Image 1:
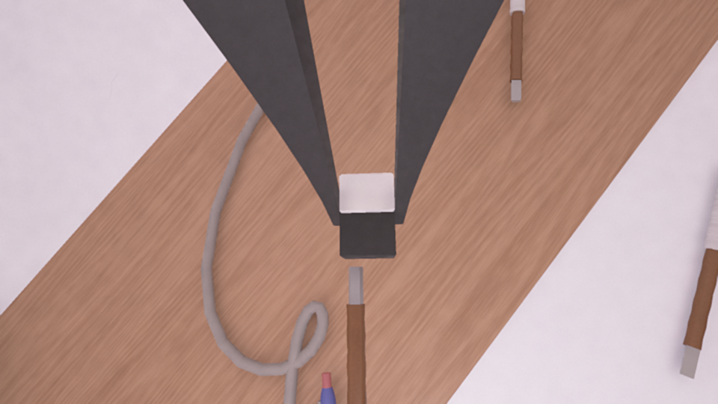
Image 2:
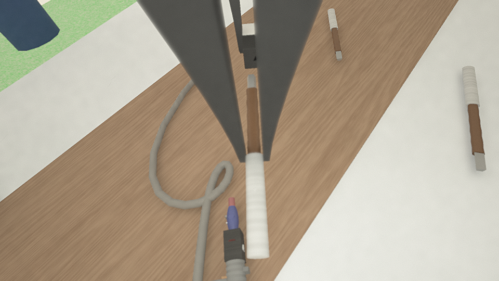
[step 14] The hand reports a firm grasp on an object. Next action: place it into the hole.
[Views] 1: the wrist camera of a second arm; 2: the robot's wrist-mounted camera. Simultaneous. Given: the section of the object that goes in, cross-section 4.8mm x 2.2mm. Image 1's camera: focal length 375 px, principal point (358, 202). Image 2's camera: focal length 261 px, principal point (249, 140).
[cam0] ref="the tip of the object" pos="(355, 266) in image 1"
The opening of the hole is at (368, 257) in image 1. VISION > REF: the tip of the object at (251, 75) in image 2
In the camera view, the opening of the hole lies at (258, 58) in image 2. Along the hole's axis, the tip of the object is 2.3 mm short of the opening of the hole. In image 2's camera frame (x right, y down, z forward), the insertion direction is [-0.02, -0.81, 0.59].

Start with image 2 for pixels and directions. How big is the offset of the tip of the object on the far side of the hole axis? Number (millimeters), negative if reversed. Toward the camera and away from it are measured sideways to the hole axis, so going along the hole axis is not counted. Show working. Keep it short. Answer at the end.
Image 2: tip at (251, 75), hole at (258, 58)
Image 1: tip at (355, 266), hole at (368, 257)
Let g be the gap along the axis, d the offset away from image 2's camera, and s the offset to the right in image 2
s ≈ -4.6 mm
In image 2 it looks 8.8 mm out along the axis: 0.59 g + 0.81 d + 0.02 s = 8.8
In image 1 it looks 2.9 mm out along the axis: 1.0 g + 0.06 d = 2.9
Solving: g = 2.3 mm, d = 9.3 mm
So: 9.3
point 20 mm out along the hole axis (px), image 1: (370, 327)
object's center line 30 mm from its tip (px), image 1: (356, 365)
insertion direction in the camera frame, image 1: [-0.01, -0.98, 0.20]
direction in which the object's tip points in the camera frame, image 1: [-0.01, -0.98, 0.20]
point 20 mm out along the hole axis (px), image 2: (260, 83)
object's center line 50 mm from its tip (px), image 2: (254, 149)
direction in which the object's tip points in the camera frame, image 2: [-0.02, -0.81, 0.59]
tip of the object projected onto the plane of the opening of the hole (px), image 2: (251, 73)
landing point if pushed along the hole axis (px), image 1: (355, 259)

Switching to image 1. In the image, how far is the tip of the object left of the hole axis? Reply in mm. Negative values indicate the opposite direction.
4.3

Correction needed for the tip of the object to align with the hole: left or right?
right
